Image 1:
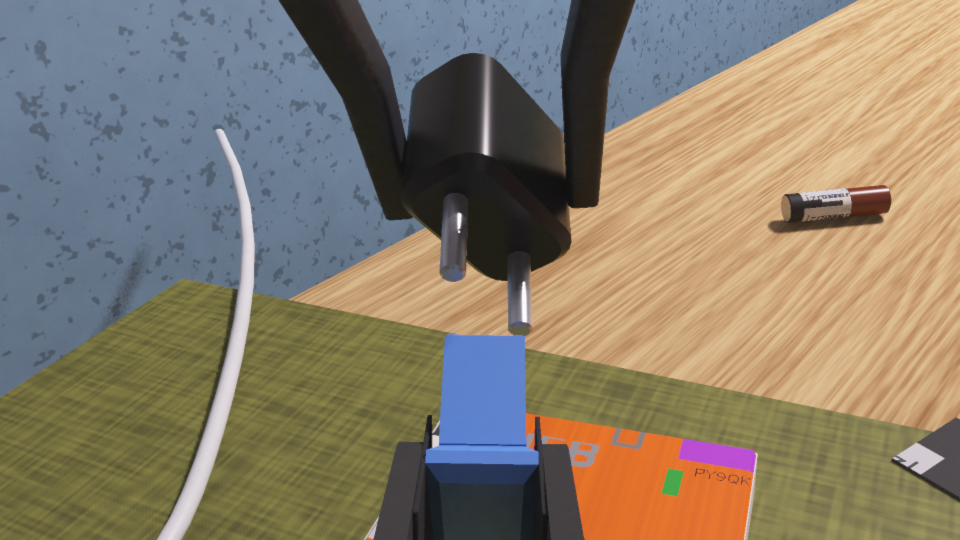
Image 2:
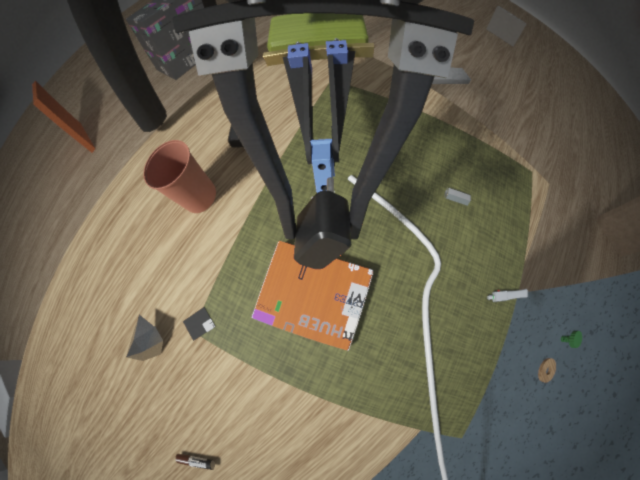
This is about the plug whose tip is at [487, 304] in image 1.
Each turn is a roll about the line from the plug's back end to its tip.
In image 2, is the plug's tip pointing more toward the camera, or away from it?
Away
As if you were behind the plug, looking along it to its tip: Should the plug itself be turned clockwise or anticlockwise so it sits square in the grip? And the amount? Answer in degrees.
31.3° anticlockwise
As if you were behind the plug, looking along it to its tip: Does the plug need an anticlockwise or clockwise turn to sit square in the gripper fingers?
Anticlockwise
